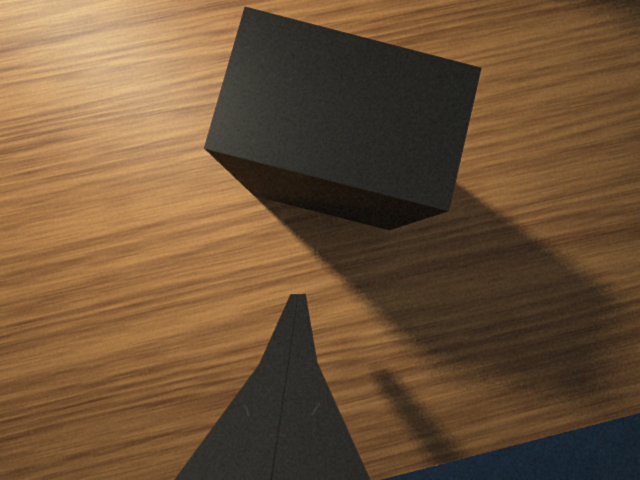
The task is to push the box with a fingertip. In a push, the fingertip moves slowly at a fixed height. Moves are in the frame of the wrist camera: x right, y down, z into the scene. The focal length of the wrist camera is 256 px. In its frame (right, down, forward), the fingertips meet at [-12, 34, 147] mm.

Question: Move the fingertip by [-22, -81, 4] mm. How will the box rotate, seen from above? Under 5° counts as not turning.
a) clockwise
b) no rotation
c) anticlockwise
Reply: a
